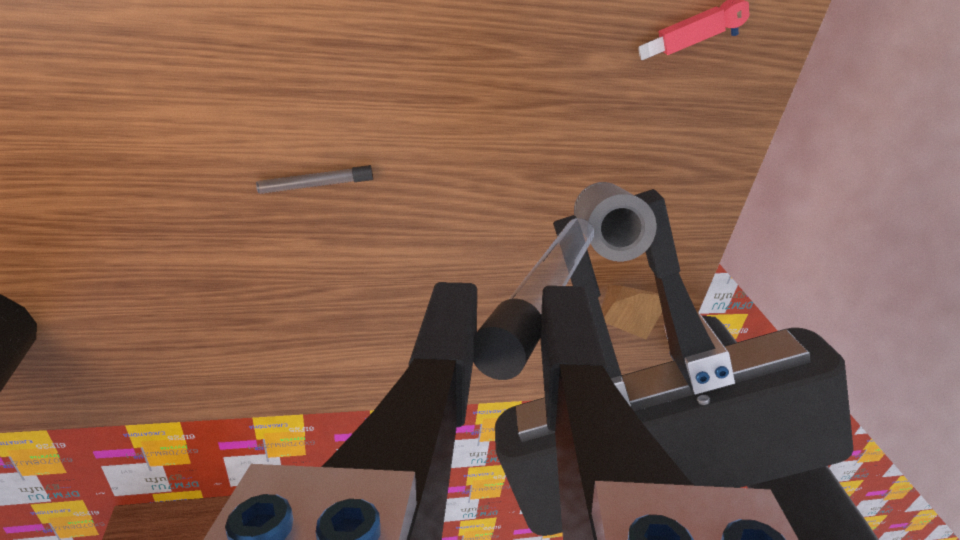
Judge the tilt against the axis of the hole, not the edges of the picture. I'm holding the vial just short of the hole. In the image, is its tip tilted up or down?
Up

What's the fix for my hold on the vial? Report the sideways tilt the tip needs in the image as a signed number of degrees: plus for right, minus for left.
-17°

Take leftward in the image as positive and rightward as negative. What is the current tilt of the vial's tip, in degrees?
-17°

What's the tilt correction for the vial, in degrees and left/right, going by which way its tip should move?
17° left

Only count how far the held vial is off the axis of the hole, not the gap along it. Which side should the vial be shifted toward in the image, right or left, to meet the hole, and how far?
Right, 14.4 mm

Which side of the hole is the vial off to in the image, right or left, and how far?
Left, 14.4 mm

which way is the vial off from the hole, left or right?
left

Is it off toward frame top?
No

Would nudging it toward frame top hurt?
No
